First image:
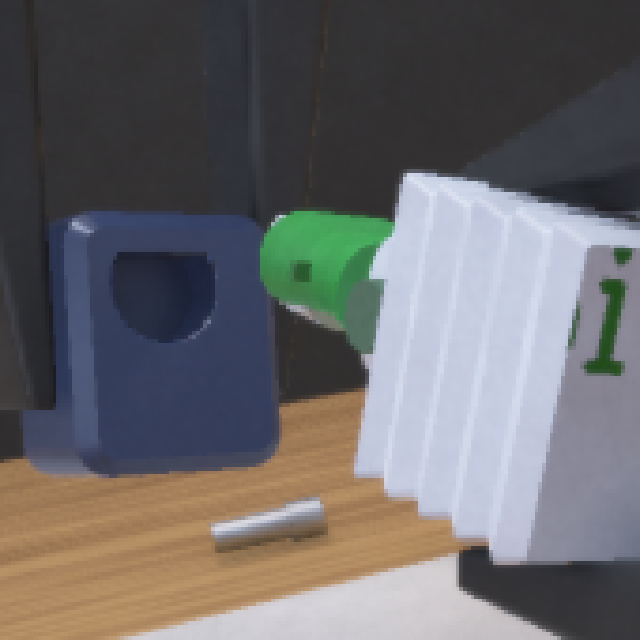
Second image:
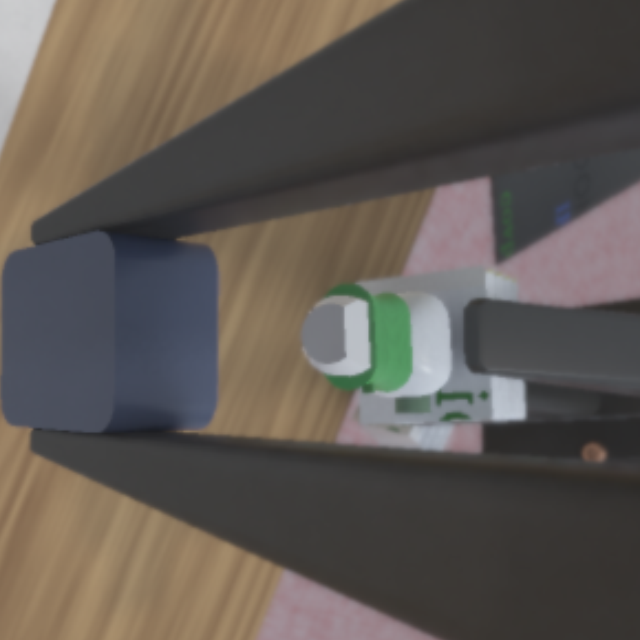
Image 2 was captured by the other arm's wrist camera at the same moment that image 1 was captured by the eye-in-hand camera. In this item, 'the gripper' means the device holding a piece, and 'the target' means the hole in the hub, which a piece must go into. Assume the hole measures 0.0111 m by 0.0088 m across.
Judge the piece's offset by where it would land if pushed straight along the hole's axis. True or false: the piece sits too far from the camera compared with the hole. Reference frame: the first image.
True
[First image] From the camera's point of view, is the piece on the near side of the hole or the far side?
The far side.
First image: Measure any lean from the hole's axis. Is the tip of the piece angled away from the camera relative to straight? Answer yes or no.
yes
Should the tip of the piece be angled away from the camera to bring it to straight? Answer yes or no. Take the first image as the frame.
no
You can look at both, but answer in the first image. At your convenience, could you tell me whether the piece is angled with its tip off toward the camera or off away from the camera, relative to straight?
Away
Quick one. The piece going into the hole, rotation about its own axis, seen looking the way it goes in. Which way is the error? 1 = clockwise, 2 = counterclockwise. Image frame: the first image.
1
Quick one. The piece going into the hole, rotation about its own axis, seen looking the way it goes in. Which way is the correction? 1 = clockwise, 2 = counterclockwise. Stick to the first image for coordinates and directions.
2
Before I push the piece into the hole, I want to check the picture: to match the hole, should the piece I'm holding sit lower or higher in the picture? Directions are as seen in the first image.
lower
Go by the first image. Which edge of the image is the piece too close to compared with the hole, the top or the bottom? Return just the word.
top
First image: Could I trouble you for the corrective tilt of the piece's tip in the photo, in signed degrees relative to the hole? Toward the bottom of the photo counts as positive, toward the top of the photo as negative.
+17°
